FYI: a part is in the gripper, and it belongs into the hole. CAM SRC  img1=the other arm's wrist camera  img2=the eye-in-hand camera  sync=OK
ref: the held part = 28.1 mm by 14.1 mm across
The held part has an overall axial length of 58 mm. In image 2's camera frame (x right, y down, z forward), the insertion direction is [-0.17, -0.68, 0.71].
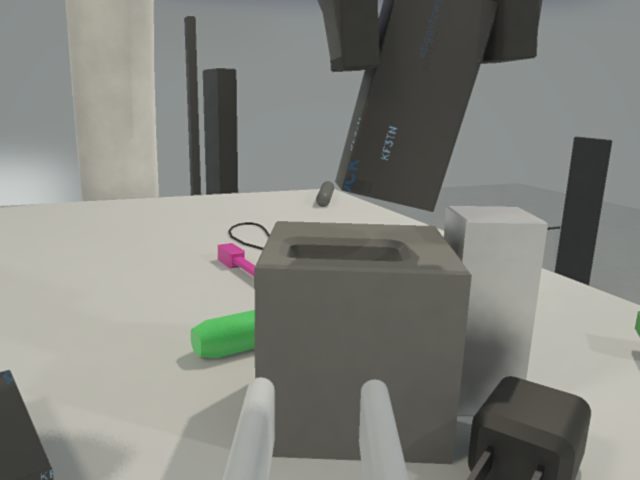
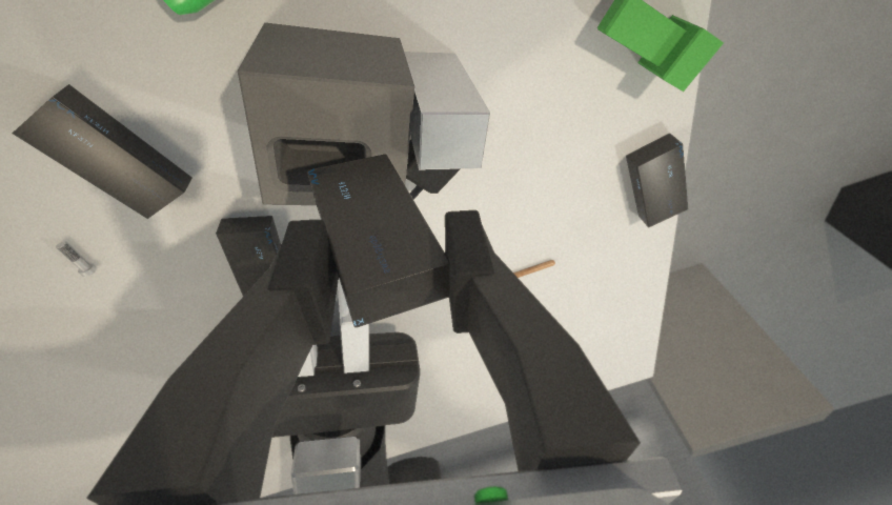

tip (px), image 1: [383, 196]
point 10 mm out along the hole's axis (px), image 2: [320, 181]
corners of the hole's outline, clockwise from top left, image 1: [290, 237], [397, 241], [405, 259], [284, 255]
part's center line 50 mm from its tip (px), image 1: [434, 22]
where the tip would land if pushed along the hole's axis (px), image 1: [380, 245]
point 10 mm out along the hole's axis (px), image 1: [345, 215]
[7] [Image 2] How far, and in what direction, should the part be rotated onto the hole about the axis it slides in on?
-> 9 degrees clockwise
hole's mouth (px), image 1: [344, 248]
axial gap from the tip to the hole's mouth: 14.9 mm
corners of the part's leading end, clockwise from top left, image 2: [306, 170], [387, 153], [390, 186], [315, 203]
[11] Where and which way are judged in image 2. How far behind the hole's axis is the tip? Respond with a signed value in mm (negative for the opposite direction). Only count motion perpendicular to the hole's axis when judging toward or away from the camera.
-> -5.4
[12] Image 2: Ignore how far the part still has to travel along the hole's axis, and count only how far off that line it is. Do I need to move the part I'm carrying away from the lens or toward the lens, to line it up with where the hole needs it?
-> I need to move it away from the lens.
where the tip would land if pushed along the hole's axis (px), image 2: [350, 157]
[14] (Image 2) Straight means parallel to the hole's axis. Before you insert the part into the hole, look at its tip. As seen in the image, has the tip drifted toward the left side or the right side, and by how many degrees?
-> The left side, 13 degrees
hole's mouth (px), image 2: [321, 166]
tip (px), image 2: [351, 178]
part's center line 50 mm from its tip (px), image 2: [393, 275]
